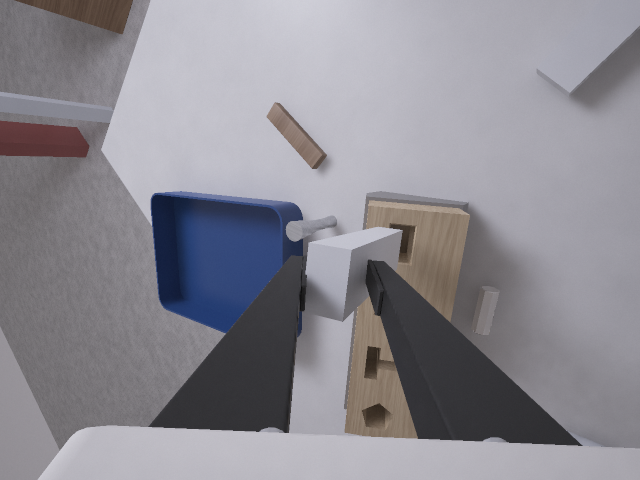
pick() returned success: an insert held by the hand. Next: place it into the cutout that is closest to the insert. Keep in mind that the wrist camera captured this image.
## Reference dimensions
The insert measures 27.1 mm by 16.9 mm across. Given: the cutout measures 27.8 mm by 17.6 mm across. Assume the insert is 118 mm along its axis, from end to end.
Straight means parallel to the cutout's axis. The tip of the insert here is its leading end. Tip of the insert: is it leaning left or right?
Right.
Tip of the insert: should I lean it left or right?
Left.
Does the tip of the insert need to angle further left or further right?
Further left
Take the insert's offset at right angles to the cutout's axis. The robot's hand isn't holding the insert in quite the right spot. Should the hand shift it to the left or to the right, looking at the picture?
It should shift it to the right.
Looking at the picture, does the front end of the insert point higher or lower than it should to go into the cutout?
lower
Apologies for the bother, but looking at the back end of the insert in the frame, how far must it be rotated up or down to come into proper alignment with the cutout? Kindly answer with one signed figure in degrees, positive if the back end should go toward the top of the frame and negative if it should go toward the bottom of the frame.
-8°
